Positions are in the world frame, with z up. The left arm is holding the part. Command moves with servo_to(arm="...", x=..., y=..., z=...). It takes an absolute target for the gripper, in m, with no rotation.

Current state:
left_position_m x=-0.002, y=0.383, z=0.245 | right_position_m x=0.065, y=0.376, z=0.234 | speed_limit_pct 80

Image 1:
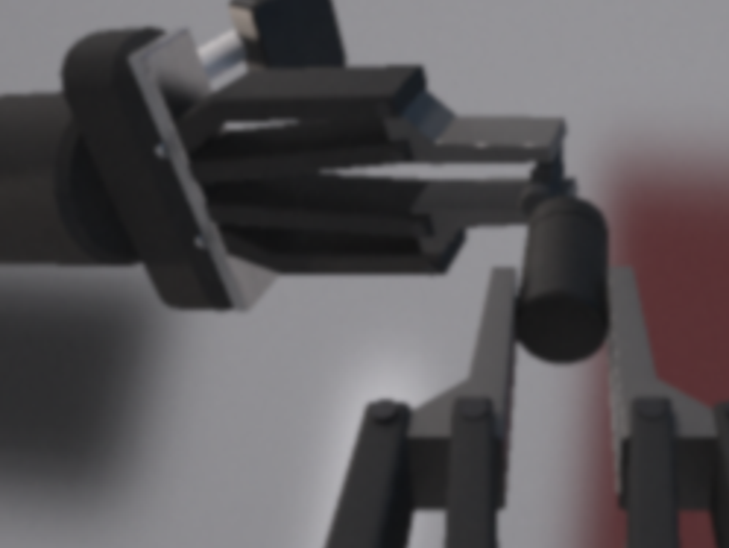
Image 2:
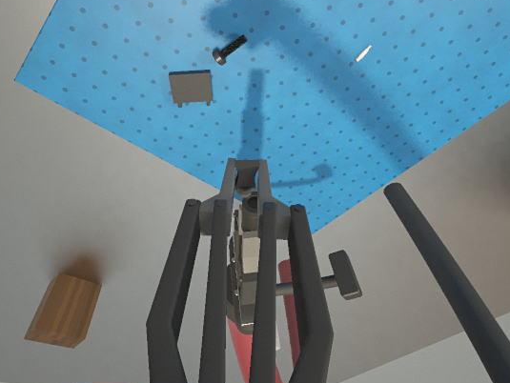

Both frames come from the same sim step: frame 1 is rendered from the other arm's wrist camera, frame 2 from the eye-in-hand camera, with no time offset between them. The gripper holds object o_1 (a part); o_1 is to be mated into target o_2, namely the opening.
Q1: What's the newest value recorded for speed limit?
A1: 80%
